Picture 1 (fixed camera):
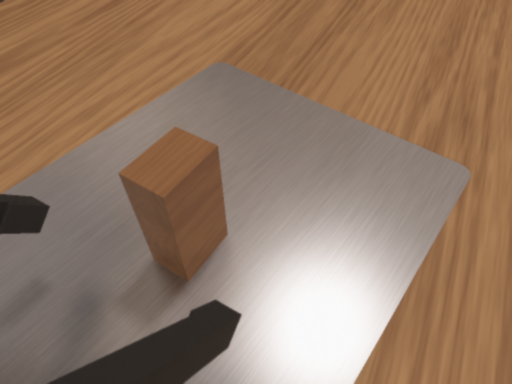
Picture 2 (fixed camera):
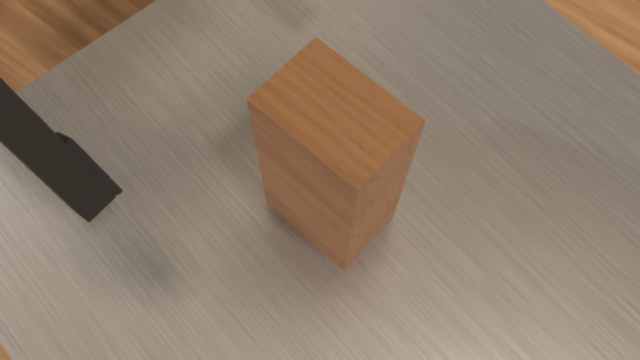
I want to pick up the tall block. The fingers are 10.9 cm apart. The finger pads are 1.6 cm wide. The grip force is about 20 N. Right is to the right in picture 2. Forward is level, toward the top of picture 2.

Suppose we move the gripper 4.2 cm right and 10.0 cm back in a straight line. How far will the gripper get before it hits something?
About 8.9 cm
